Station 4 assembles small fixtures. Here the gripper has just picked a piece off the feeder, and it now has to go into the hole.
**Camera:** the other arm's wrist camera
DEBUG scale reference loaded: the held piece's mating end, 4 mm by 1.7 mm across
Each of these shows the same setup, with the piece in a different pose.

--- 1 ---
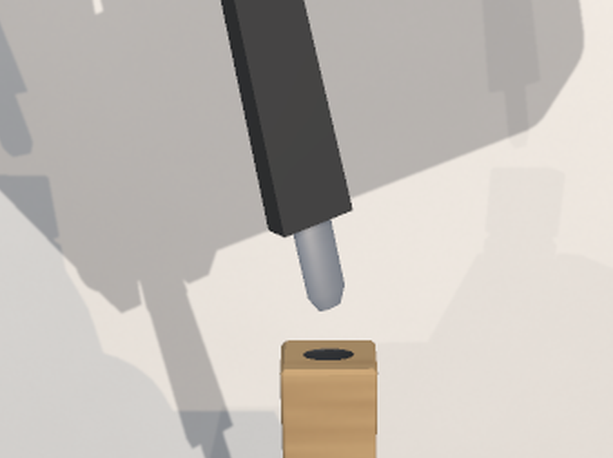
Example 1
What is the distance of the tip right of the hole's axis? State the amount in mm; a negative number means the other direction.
0.2

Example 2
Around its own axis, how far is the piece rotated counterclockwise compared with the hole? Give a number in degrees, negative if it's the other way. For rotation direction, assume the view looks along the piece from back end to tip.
31
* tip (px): (329, 306)
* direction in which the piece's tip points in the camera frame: [0.19, 0.85, 0.50]

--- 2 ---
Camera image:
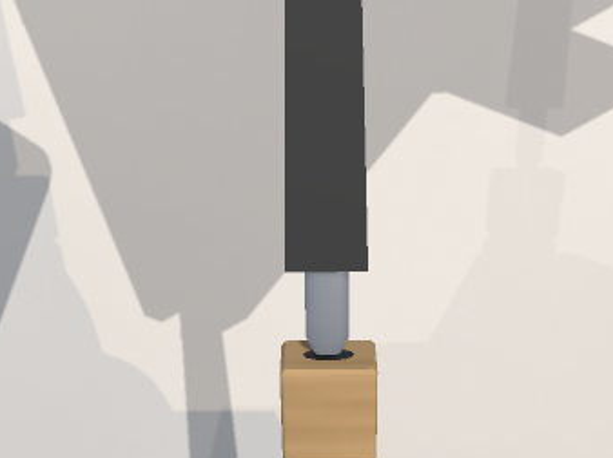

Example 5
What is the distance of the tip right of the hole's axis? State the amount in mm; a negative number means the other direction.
-0.1

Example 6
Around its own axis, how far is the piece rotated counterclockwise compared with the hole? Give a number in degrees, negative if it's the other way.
0
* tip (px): (327, 352)
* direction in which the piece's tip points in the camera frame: [0.00, 0.86, 0.52]

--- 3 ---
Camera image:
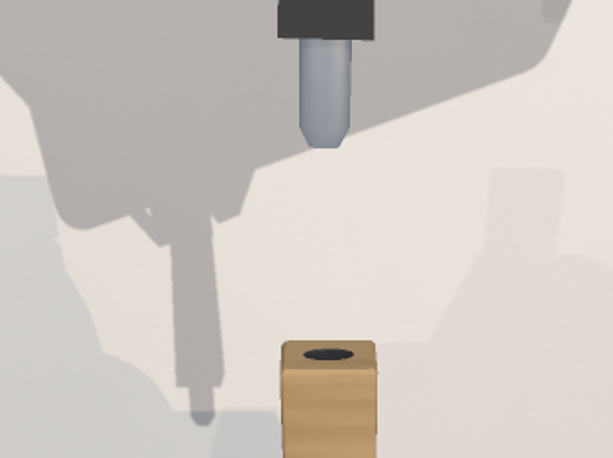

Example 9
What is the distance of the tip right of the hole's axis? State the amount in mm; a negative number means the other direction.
-0.2

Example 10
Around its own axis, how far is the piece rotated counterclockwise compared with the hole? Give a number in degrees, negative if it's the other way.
0
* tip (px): (324, 146)
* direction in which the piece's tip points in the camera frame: [-0.03, 0.85, 0.52]
